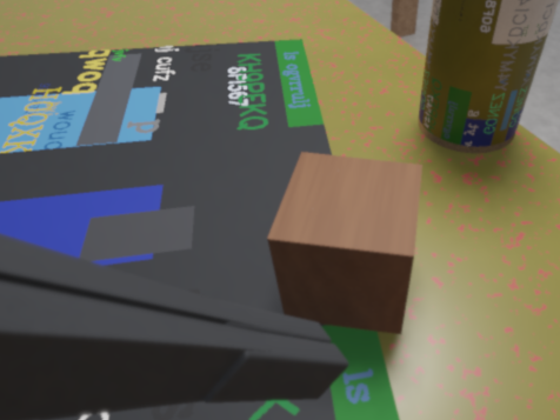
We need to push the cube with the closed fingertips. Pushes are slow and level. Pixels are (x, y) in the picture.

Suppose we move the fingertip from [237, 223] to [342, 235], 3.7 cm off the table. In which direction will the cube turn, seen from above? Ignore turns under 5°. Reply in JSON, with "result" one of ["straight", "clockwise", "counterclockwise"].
{"result": "counterclockwise"}
